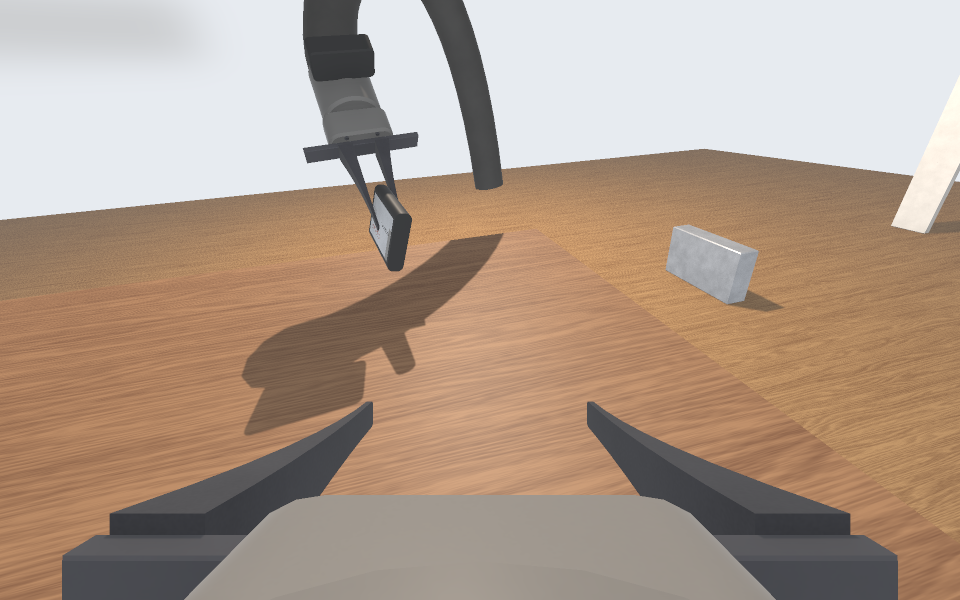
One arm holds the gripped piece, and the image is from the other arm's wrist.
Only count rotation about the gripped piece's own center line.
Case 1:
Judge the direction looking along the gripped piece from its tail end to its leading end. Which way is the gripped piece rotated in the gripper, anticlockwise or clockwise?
Anticlockwise
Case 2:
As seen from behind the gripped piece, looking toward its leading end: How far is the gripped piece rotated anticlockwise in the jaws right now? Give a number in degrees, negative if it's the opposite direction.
19
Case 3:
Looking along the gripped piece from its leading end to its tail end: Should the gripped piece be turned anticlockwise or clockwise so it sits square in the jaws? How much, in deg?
Anticlockwise, 19°
